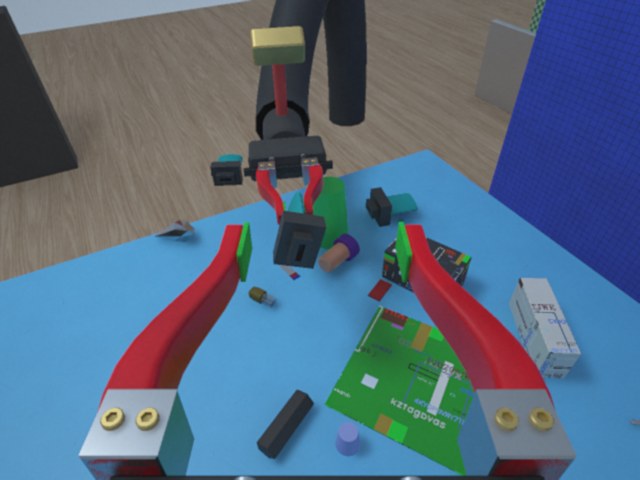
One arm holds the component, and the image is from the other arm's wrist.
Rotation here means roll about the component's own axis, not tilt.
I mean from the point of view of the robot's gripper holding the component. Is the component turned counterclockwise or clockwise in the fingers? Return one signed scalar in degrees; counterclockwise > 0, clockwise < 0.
16.6
